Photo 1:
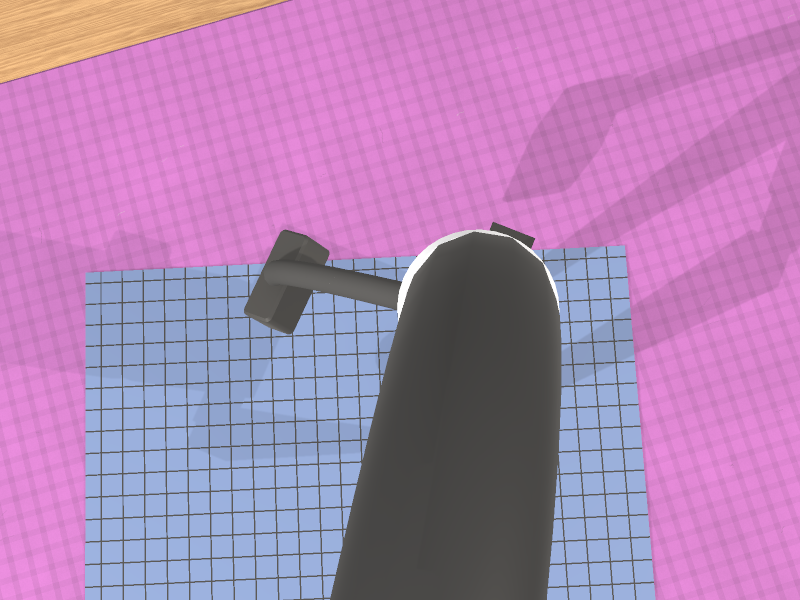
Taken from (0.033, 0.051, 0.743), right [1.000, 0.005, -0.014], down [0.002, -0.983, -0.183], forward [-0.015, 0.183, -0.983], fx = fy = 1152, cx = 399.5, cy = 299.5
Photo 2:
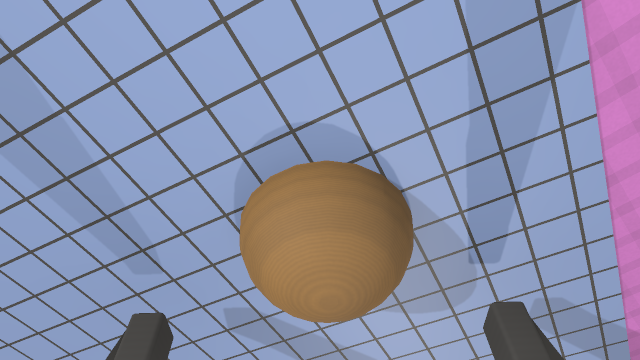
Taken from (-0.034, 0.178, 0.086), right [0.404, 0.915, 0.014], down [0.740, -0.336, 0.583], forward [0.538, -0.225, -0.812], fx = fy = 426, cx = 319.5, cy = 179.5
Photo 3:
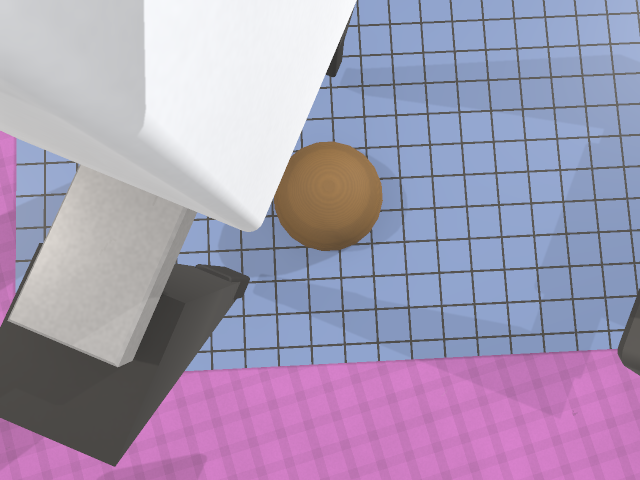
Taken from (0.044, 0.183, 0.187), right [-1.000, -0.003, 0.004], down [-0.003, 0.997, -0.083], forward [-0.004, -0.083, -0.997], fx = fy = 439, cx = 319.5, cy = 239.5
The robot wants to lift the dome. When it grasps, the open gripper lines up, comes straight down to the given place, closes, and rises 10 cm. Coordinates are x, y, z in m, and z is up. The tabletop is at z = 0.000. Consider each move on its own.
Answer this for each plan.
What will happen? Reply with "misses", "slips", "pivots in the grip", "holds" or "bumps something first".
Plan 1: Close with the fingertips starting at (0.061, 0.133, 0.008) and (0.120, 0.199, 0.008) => bumps something first
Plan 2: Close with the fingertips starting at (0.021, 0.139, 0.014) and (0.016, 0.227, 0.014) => bumps something first
